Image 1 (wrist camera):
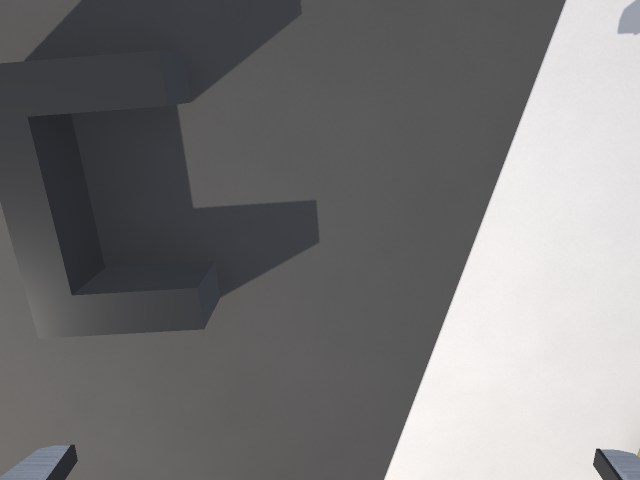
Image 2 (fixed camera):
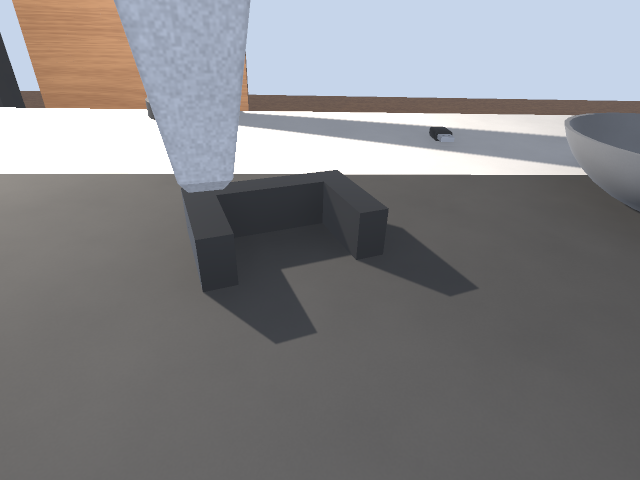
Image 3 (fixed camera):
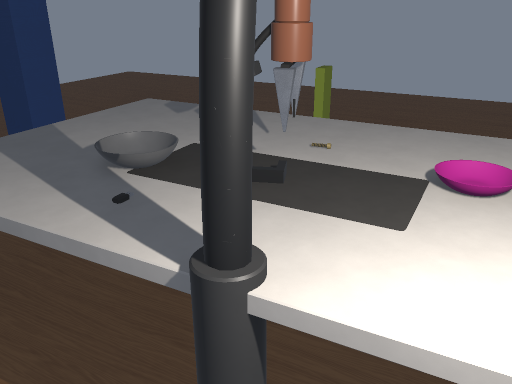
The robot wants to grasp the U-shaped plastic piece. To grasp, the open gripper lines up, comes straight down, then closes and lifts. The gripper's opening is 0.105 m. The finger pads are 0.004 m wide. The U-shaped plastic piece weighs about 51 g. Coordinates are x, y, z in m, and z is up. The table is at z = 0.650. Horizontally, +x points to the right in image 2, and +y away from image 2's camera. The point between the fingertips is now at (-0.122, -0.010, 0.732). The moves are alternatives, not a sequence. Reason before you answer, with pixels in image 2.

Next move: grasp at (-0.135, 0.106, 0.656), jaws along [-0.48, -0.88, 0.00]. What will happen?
Open fingertips: (172, 238) and (293, 173)
Their height above the table: 0.006 m
Way in: clear.
The fingers overlap it by 0.018 m from their tips.
They meet a corner or a slope.
That's too steep for friction to hold.
Answer: It slips out as the fingers close.

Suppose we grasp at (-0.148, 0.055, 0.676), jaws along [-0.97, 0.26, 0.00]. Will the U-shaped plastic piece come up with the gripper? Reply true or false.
Open fingertips: (86, 188) and (305, 220)
Their height above the table: 0.026 m
Way in: clear.
Between the pads: nothing. They close 0.002 m short of it.
Answer: false
